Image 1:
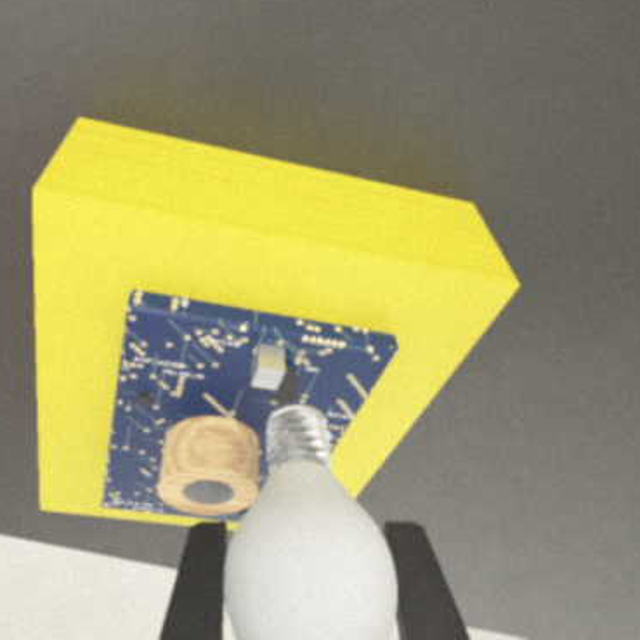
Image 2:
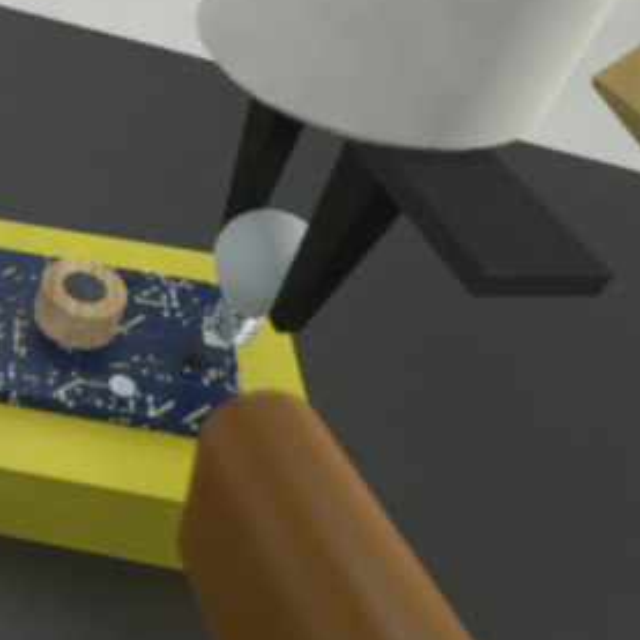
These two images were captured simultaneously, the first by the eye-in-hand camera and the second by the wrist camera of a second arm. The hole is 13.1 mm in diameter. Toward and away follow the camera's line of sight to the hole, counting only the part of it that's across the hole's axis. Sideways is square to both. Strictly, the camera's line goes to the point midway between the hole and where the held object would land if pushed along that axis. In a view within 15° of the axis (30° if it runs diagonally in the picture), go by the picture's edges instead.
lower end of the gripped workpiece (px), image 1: [295, 421]
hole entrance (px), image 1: [208, 492]
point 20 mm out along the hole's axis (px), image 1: [200, 587]
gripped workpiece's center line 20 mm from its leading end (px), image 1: [304, 528]
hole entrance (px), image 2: [84, 287]
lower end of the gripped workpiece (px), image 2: [230, 330]
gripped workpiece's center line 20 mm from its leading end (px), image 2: [257, 280]
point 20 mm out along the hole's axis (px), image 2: [99, 236]
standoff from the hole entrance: 2.7 mm
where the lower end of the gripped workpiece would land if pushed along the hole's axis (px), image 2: [227, 337]
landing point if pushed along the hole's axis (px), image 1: [295, 409]
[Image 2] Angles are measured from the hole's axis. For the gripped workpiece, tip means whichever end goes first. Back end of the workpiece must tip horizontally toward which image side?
Left
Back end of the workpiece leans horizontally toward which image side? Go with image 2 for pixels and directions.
Right
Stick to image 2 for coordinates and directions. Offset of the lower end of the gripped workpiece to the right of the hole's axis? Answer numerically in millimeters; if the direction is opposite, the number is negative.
+40.9
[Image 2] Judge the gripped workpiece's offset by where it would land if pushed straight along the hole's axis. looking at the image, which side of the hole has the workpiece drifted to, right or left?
right
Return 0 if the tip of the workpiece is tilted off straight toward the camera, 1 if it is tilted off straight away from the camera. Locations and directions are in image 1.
1
